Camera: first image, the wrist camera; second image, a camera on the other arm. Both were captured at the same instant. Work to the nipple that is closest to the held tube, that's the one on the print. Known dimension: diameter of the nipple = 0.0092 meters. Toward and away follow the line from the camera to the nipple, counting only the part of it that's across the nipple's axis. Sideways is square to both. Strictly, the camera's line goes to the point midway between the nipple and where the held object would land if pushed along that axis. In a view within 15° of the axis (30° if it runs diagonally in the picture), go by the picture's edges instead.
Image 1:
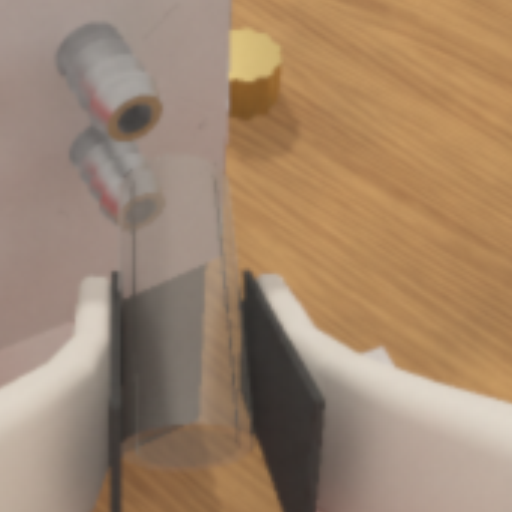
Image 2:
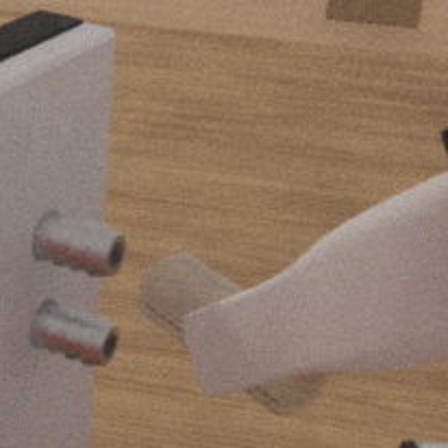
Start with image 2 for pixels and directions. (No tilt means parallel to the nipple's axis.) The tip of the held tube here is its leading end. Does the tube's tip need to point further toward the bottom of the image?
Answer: Yes

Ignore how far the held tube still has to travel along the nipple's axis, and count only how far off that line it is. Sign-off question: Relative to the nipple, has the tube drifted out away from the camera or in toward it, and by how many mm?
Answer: Out away from the camera, 1 mm

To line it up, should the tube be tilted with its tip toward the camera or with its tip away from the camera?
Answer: Tilt it 21° with its tip toward the camera.

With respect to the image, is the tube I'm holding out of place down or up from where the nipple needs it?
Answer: down

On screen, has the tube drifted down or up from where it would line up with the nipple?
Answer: Down
